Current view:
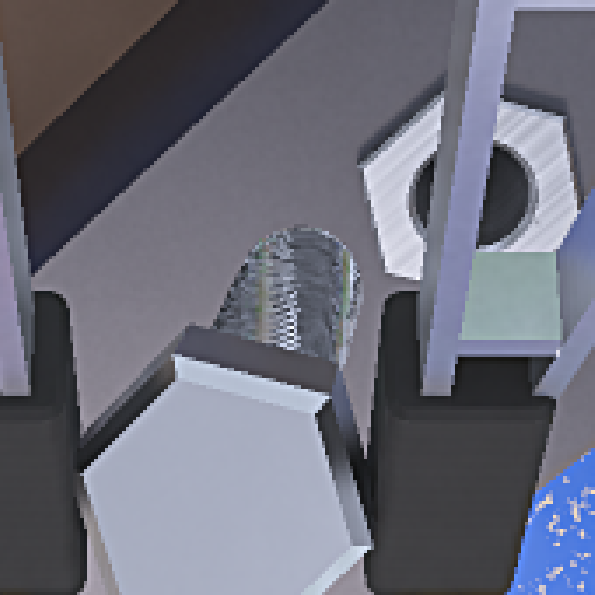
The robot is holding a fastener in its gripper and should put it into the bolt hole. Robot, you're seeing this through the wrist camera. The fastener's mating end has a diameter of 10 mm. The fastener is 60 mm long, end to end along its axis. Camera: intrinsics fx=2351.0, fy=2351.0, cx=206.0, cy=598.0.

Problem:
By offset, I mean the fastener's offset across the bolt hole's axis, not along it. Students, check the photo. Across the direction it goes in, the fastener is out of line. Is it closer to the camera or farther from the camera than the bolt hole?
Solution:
Closer
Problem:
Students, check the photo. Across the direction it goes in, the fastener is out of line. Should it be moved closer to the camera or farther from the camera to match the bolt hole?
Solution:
Farther
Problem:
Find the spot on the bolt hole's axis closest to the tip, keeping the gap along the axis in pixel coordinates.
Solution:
(498, 323)
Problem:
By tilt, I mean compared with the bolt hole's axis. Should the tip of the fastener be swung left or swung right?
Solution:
It should be swung left.
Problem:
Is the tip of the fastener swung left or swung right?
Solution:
It's swung right.
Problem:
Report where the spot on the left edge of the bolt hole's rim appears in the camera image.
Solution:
(415, 207)
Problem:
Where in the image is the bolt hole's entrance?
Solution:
(473, 198)
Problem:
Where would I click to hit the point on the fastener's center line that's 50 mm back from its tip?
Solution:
(235, 460)
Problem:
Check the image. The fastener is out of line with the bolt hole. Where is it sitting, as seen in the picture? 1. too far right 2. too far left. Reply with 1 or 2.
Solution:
2
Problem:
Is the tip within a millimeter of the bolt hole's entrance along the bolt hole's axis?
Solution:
No
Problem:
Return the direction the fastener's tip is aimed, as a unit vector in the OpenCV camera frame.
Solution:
[0.12, -0.33, 0.94]
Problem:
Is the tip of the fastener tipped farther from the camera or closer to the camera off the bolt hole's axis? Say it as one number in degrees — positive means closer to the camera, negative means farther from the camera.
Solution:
-15
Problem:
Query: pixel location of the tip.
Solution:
(301, 285)
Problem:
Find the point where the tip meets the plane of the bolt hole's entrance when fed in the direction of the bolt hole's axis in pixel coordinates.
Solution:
(295, 163)
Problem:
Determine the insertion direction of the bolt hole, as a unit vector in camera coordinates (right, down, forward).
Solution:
[0.01, -0.55, 0.83]
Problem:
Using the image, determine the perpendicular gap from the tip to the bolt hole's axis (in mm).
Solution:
16 mm
